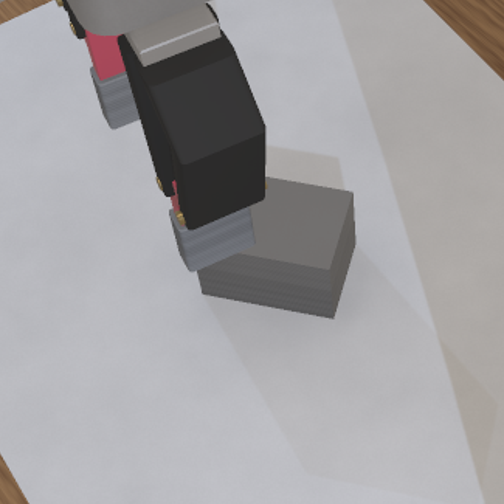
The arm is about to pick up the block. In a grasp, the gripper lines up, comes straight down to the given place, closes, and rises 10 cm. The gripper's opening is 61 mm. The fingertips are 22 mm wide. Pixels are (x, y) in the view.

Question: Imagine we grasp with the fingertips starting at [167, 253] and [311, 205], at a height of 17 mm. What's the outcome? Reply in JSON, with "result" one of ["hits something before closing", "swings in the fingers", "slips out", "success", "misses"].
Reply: {"result": "hits something before closing"}
